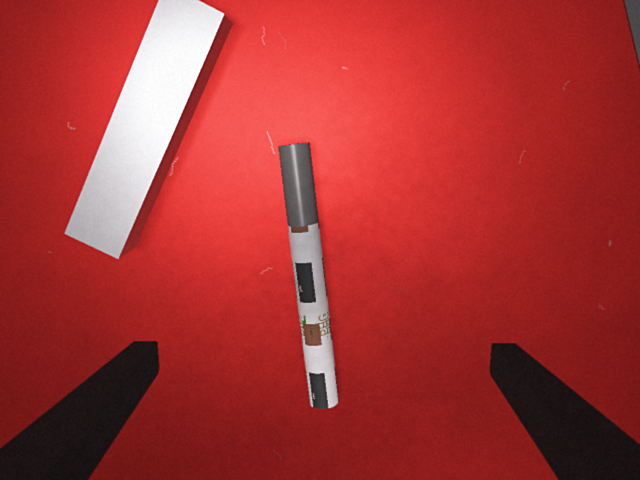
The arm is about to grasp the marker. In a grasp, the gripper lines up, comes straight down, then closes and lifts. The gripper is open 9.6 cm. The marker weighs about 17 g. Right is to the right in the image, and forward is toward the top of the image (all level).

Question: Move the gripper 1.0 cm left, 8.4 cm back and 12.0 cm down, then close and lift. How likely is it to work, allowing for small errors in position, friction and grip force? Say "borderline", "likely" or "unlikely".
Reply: borderline

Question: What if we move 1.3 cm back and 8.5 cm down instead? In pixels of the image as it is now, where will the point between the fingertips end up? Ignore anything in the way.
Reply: (324, 301)

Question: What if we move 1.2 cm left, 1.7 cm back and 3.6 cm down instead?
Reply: (292, 357)

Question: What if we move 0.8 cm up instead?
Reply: (324, 369)

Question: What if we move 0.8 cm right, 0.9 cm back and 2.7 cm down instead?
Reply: (348, 348)

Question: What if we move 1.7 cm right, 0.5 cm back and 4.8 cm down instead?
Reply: (368, 314)

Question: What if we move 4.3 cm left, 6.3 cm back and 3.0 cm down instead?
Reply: (209, 477)

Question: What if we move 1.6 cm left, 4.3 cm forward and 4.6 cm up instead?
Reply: (240, 248)

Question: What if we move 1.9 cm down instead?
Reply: (324, 330)
